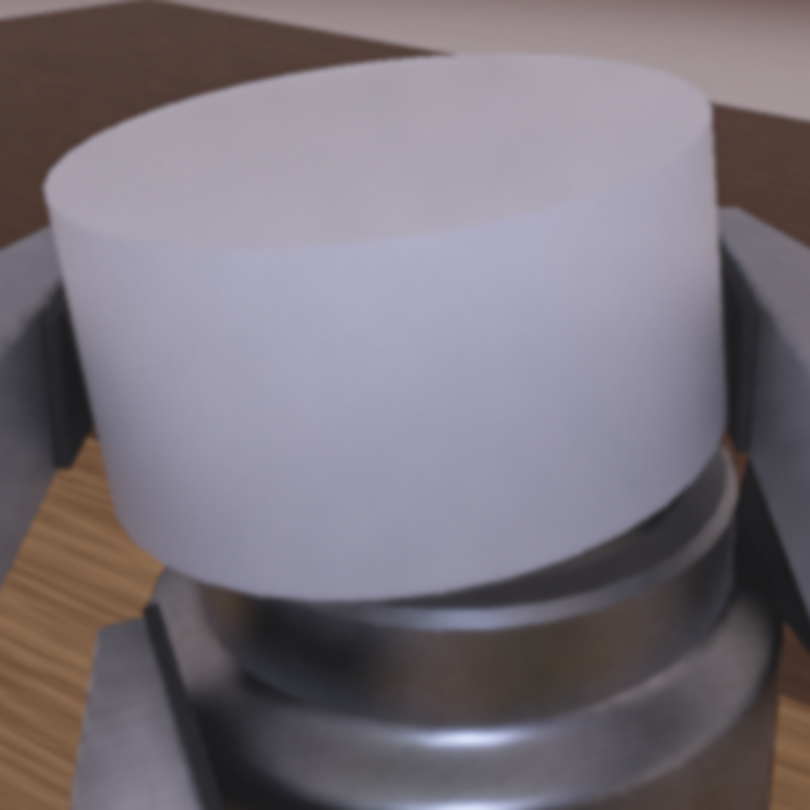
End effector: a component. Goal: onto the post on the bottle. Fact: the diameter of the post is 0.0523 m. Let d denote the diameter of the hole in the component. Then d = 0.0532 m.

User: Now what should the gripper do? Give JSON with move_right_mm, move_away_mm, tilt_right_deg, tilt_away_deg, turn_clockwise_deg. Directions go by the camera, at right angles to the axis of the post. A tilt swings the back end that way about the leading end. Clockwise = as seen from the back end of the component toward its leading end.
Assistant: {"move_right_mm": 4.2, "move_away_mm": 2.2, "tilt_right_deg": 6, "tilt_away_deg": 0, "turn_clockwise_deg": 0}
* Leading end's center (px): (425, 420)
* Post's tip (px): (470, 457)
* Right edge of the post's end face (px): (721, 451)
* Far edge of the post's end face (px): (466, 351)
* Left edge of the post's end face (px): (207, 464)
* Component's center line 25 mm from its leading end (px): (392, 169)
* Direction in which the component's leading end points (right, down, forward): [0.08, 0.95, 0.32]
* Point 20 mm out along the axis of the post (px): (470, 266)
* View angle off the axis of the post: 61.3 degrees
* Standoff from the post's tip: 5.3 mm
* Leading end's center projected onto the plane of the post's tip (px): (426, 470)
